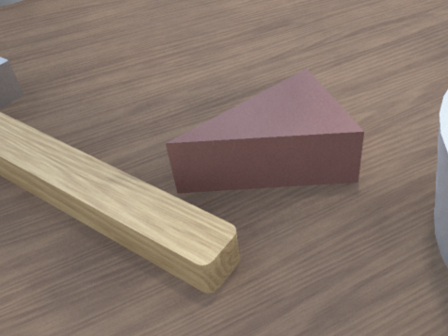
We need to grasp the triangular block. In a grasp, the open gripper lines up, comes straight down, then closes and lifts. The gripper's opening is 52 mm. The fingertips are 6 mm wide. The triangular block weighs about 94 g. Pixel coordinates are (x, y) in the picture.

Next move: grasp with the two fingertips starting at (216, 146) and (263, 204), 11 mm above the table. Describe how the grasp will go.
It's held firmly, and lifts cleanly.
